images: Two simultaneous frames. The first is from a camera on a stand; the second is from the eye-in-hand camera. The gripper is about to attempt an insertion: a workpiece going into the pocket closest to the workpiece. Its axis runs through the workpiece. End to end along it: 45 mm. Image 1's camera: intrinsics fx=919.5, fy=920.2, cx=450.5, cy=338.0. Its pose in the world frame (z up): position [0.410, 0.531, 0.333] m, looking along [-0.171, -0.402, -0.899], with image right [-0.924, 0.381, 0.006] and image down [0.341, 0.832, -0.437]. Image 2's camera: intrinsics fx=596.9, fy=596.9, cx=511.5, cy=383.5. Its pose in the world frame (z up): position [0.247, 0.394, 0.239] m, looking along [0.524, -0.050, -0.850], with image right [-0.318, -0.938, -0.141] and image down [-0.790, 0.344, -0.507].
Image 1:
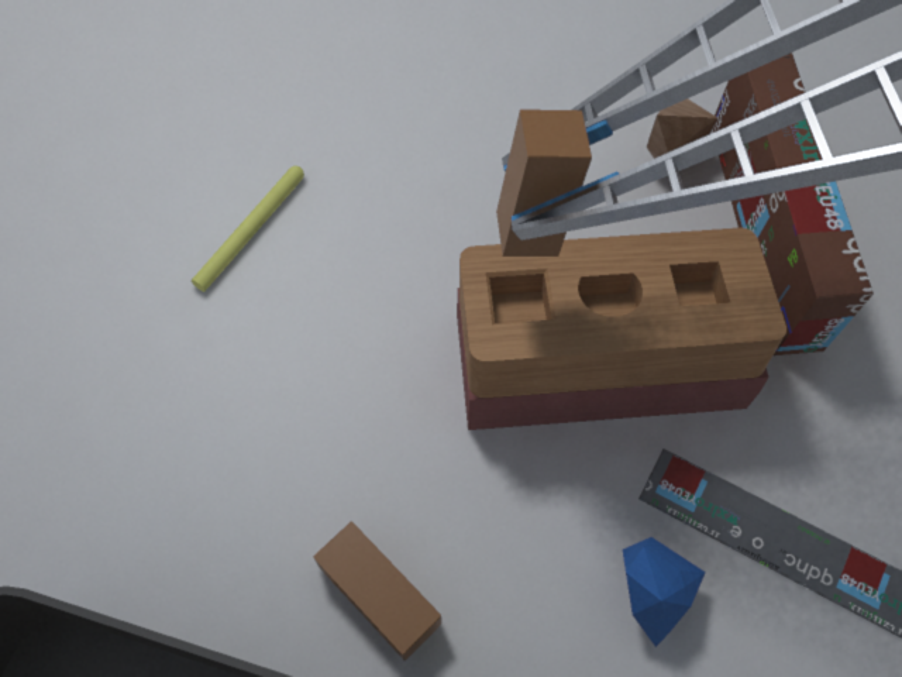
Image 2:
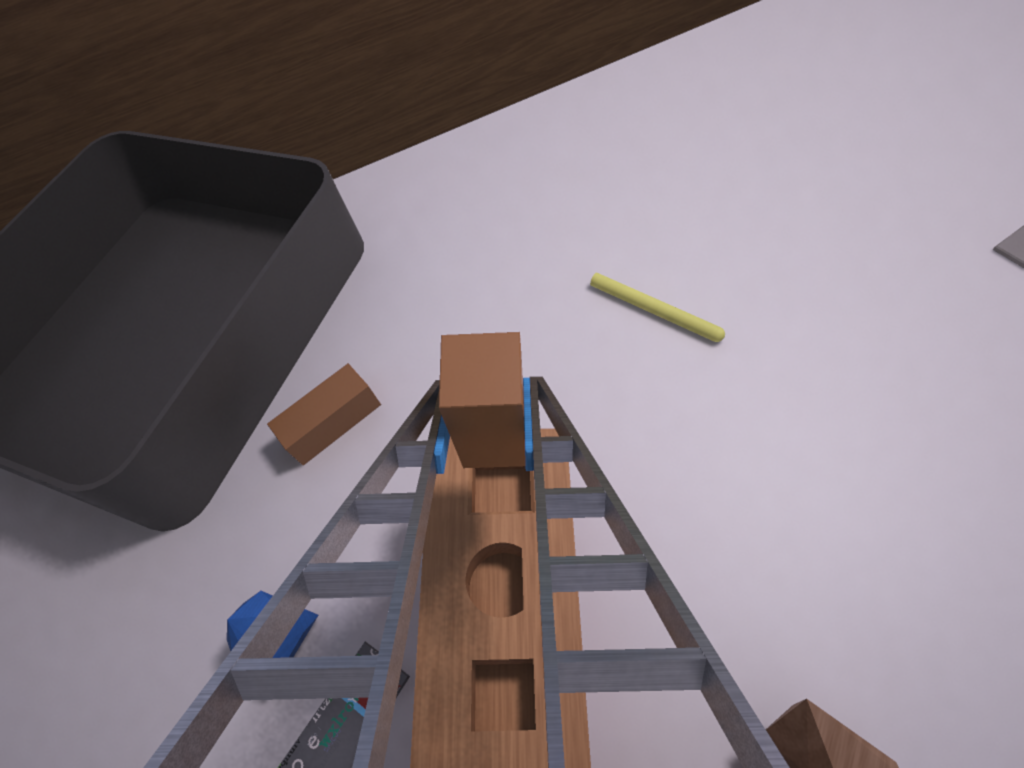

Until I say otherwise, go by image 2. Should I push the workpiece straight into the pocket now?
No. Tilt the workpiece's tail end 6° away from the viewer, pivoting on its tip. Then guide it straight in.
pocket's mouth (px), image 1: (520, 296)
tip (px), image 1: (526, 234)
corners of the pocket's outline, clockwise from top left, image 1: (489, 275), (544, 271), (552, 317), (495, 321)
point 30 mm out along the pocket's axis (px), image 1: (526, 243)
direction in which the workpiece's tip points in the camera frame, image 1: [-0.11, 0.53, 0.84]
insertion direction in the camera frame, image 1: [0.00, 0.53, 0.85]
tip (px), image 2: (494, 437)
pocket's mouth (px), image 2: (501, 482)
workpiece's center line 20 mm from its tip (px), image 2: (489, 411)
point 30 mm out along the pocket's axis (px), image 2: (495, 444)
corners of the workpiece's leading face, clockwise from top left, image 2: (463, 409), (524, 407), (526, 466), (463, 468)
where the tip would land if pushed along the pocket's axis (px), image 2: (501, 482)
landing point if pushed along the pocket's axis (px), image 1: (520, 296)
